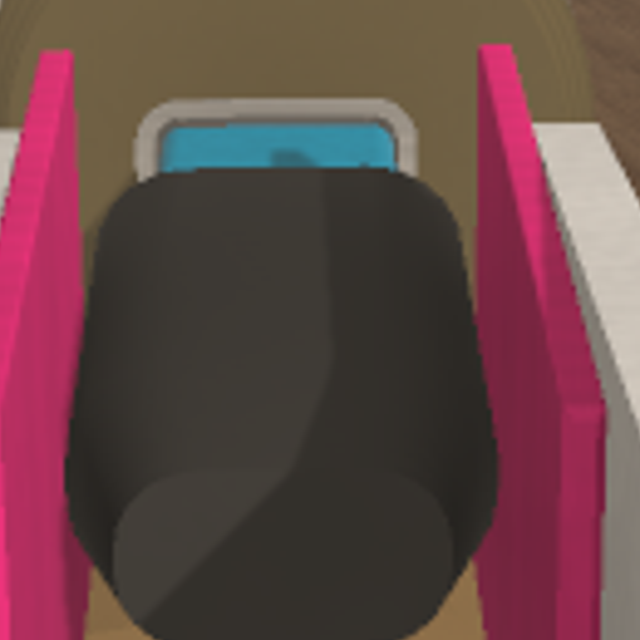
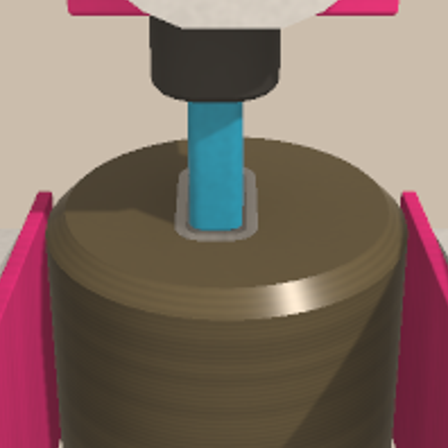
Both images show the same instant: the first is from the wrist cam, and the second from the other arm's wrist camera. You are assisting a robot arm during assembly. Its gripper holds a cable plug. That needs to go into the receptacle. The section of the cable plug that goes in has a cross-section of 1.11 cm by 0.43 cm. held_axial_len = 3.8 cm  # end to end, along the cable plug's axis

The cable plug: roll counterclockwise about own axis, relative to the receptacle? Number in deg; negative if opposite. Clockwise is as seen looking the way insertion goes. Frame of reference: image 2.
0
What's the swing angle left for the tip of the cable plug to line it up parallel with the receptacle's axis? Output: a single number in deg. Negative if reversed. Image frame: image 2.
0
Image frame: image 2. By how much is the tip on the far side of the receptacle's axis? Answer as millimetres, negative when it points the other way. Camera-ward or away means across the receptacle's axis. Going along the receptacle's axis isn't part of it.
0
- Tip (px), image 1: (277, 165)
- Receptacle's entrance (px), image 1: (276, 163)
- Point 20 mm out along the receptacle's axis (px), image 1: (278, 342)
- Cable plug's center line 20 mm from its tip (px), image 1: (280, 344)
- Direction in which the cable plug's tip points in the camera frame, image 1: [-0.03, -0.34, 0.94]
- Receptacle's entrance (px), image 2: (216, 201)
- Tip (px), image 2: (216, 199)
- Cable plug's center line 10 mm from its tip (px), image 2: (215, 89)
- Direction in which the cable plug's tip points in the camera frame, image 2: [0.00, 0.89, 0.46]
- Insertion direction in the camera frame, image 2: [0.00, 0.89, 0.46]
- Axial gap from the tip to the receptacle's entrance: 0 mm
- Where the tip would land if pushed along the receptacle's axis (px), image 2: (216, 201)
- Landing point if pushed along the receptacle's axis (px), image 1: (277, 164)
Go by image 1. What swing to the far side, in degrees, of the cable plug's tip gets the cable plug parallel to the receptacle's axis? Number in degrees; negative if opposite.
0
